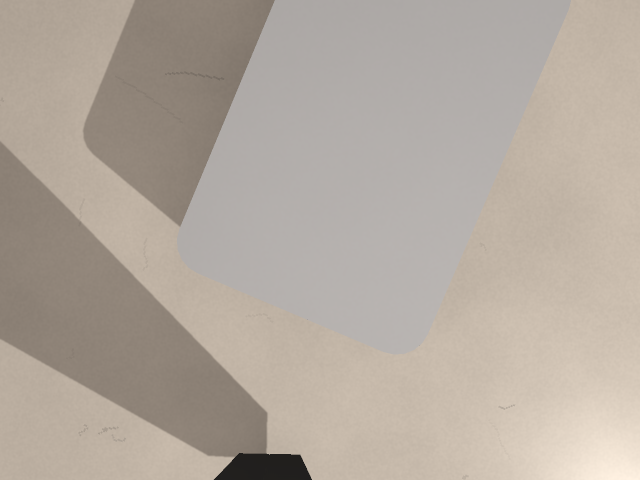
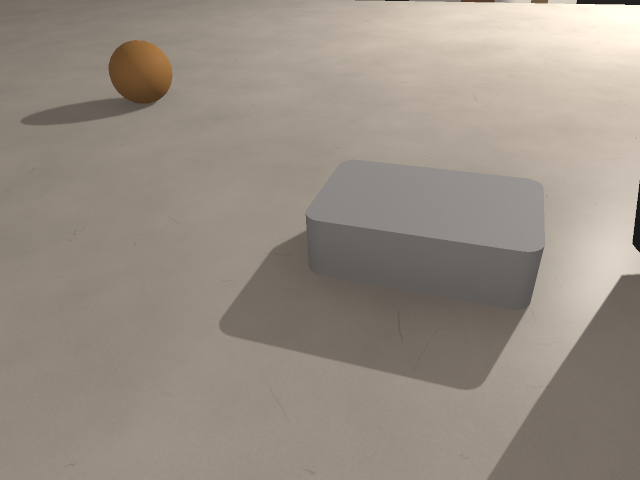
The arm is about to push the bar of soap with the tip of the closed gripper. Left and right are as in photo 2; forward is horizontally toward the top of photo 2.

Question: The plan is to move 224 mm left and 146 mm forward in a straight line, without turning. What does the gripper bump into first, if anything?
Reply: The bar of soap
